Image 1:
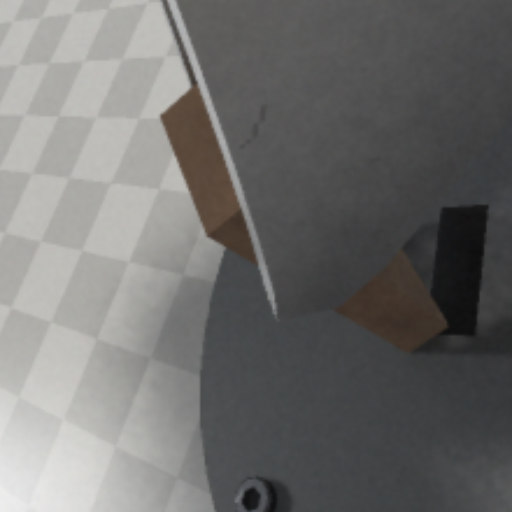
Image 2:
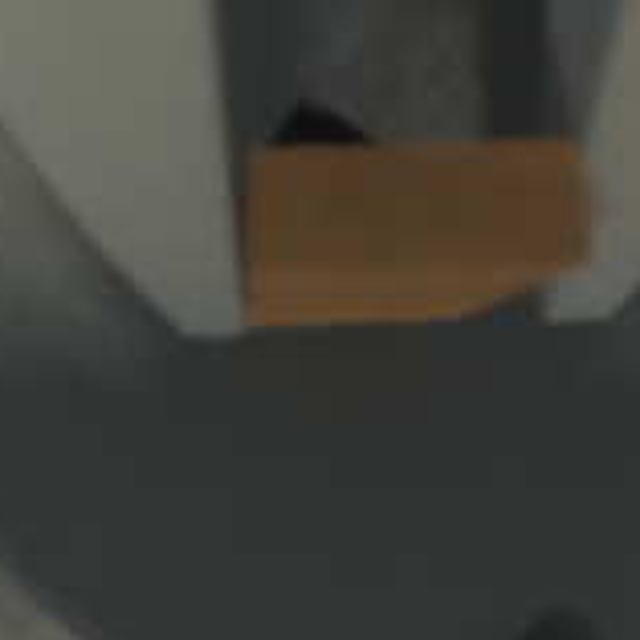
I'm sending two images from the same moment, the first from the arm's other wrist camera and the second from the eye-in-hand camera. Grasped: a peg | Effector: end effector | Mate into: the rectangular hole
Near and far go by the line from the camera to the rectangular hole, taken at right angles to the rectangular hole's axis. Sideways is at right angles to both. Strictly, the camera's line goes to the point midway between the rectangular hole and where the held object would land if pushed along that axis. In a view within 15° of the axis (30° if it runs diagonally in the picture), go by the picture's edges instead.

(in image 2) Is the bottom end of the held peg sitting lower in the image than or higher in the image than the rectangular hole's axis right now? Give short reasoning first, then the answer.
Tip at (345, 282), rectangular hole at (372, 185)
Gap along the axis ≈ 0.5 mm
Pushed straight in, it lands at (344, 283)
Its miss has a component of 98.0 px down in the image
Scale that way ≈ 13.35 px/mm
Offset = 98.0 / 13.35 = 7.3 mm
=> lower

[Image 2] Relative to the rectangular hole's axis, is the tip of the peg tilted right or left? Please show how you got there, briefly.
Tip at (345, 282)
30 mm back along its center line: (397, 228)
If it were straight, that would be at (374, 230)
The difference has a component of 22.8 px right
At about 18.87 px/mm, that's 22.8 / 18.87 = 1.2 mm
Its back end leans asin(1.2 / 30) = 2° that way, so its tip points left
=> left

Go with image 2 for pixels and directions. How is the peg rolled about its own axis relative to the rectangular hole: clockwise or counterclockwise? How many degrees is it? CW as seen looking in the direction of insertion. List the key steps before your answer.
Across its tip, its midline runs from (343, 243) to (347, 322)
Matched to the rectangular hole, that would run from (367, 250) to (323, 315)
So it's rolled about 36° counterclockwise
=> counterclockwise, 36°
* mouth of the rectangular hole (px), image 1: (457, 268)
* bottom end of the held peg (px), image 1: (397, 286)
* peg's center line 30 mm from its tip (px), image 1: (258, 189)
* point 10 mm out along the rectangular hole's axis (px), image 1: (419, 235)
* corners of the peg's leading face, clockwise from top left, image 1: (352, 251), (388, 225), (449, 326), (408, 353)
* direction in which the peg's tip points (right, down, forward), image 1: [0.60, 0.40, 0.69]
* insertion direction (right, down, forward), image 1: [0.62, 0.43, 0.66]
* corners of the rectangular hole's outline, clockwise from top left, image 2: (304, 92), (485, 212), (440, 279), (259, 157)
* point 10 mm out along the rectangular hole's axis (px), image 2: (382, 161)
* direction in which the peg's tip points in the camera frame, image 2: [-0.06, 0.14, 0.99]
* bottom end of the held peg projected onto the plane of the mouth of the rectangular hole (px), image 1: (399, 287)

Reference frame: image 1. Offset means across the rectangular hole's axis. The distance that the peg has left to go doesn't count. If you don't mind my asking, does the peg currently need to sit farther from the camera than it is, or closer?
closer

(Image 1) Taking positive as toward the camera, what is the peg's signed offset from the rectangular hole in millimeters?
-4.5 mm
